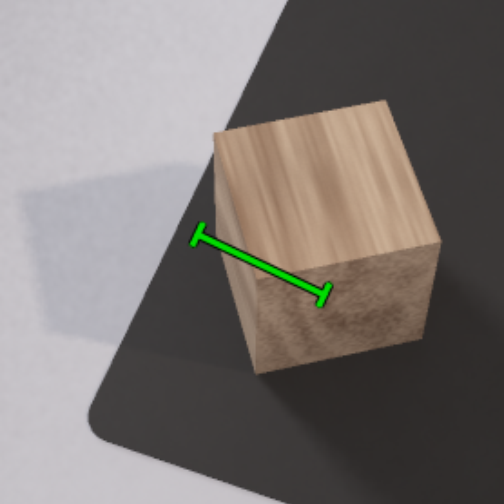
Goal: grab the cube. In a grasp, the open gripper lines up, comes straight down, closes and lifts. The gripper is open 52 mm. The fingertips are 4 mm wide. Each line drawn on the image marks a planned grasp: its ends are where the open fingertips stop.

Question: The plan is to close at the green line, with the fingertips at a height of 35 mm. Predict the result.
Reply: A finger hits the cube on the way in.
